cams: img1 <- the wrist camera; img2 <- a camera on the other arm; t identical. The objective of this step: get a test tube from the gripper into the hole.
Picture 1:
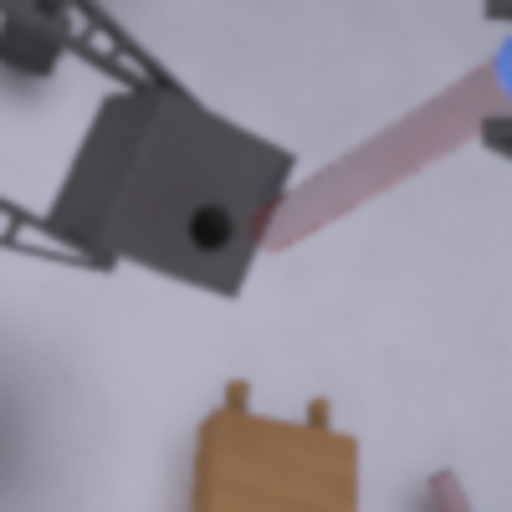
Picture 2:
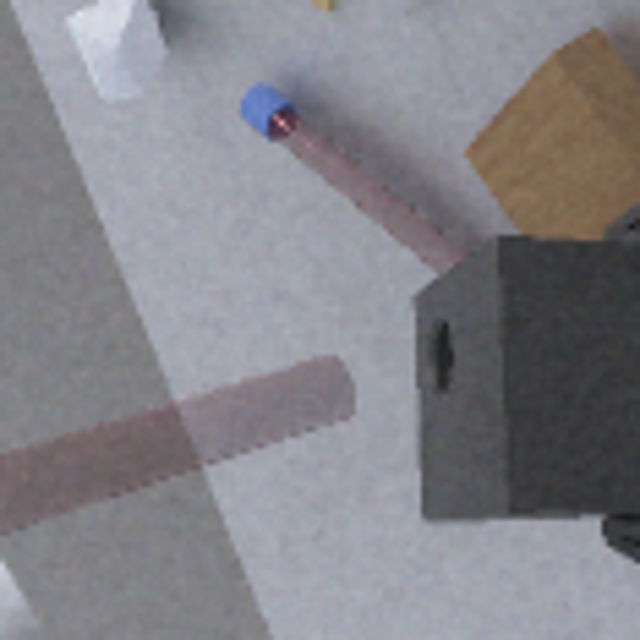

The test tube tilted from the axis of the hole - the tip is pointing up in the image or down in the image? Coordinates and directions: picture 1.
Down
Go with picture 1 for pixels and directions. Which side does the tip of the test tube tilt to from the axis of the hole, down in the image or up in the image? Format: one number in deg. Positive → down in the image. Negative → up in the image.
19.5
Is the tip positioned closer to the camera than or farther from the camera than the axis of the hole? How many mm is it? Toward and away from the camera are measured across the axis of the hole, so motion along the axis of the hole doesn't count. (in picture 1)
7.0 mm farther
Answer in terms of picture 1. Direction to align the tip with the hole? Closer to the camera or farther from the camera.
Closer
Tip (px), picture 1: (267, 231)
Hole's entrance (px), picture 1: (213, 228)
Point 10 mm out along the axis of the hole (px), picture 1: (231, 232)
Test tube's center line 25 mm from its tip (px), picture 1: (323, 197)
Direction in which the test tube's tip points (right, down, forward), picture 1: [-0.51, 0.32, 0.80]
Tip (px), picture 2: (342, 384)
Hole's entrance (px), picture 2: (439, 358)
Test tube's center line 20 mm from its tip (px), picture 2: (208, 428)
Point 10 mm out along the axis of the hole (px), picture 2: (370, 356)
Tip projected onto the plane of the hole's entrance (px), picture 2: (426, 386)
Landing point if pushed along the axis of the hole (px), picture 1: (244, 227)
